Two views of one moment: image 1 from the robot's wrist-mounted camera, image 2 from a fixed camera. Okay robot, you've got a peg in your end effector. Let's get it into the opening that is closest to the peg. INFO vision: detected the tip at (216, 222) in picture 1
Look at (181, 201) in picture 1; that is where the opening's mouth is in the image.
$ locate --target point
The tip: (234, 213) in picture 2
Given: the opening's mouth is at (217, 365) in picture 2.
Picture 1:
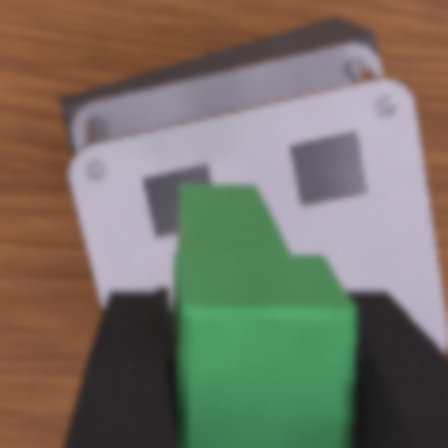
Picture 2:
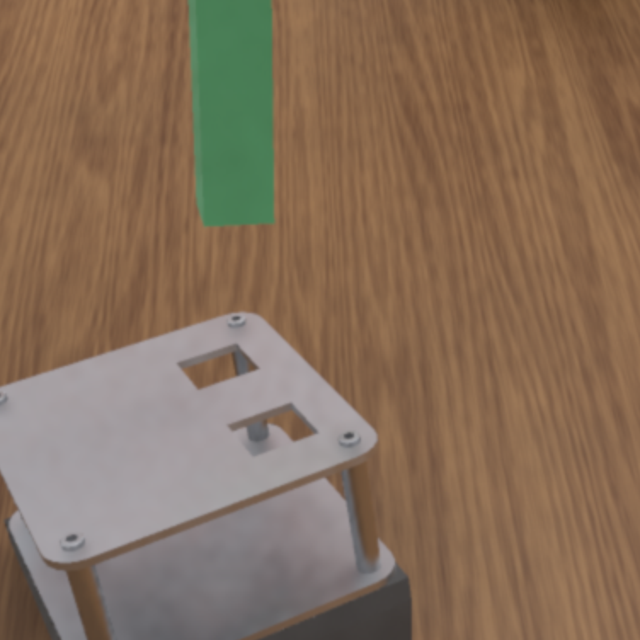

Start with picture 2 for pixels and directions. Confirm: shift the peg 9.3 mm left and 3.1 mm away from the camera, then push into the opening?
No. Swing the peg's tail end 9° left and 2° toward the camera, pivoting on its tip. Twist it 13° counterclockwise, as seen from its tail end. Then make that move, and slide it straight in.
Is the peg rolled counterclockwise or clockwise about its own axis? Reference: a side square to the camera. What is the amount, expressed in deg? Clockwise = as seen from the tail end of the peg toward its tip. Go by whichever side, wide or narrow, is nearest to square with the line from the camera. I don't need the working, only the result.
Counterclockwise, 7°
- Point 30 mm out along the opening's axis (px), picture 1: (193, 261)
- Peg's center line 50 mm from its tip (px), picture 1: (241, 307)
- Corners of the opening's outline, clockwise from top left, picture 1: (141, 177), (208, 163), (221, 225), (155, 239)
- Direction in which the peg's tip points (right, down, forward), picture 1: [0.04, -0.20, 0.98]
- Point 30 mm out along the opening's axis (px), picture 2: (190, 234)
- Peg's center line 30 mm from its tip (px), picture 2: (230, 58)
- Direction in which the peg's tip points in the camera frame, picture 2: [-0.05, 0.89, 0.46]
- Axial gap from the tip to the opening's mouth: 34.1 mm
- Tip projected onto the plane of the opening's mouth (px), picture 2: (263, 364)
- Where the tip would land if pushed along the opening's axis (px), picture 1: (200, 158)
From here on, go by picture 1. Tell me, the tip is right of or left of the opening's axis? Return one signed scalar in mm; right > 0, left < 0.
5.5
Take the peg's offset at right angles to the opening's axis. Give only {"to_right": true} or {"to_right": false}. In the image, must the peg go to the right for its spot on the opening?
{"to_right": false}
